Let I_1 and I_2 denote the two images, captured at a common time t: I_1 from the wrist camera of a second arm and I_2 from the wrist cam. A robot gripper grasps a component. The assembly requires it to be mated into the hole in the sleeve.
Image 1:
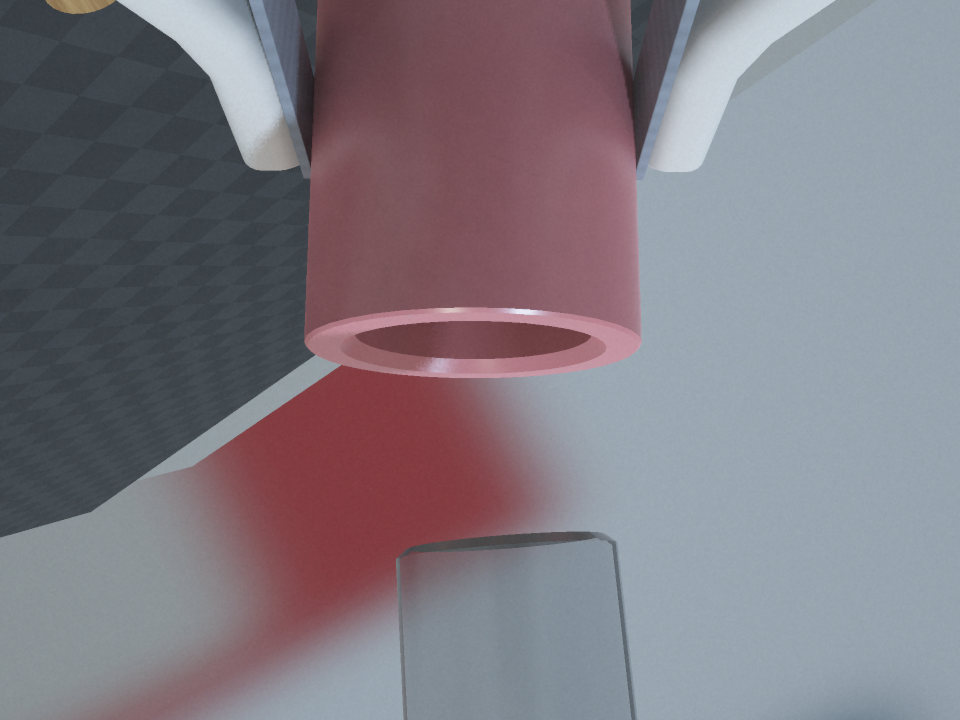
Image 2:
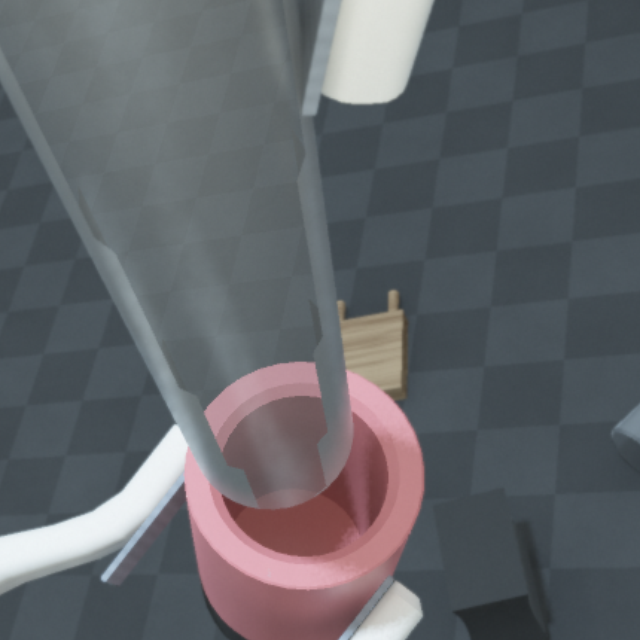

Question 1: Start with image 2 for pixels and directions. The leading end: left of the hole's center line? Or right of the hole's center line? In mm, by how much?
Left, 5 mm
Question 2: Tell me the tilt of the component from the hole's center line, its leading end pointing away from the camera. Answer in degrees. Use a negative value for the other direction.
1.5
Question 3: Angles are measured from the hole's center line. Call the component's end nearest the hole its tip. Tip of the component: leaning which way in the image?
Right
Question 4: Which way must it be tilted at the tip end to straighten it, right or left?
left
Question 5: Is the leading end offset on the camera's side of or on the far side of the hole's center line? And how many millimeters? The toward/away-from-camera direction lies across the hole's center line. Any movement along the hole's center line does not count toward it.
Camera's side, 1 mm
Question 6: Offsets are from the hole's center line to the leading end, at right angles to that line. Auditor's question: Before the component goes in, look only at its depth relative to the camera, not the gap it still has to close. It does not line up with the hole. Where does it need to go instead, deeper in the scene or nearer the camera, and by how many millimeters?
Deeper in the scene, 1 mm
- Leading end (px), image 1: (505, 542)
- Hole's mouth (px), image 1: (473, 351)
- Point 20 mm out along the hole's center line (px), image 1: (472, 520)
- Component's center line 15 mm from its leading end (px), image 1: (517, 686)
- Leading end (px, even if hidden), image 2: (272, 432)
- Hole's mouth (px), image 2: (303, 471)
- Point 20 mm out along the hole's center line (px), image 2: (307, 432)
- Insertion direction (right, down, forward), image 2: [0.09, 0.34, 0.94]
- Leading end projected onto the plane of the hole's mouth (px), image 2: (270, 476)
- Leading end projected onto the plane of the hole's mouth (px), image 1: (504, 344)
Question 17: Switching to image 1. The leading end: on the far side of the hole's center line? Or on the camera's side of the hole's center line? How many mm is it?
Camera's side, 4 mm
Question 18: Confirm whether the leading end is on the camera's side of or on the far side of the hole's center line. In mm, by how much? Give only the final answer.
Camera's side, 4 mm
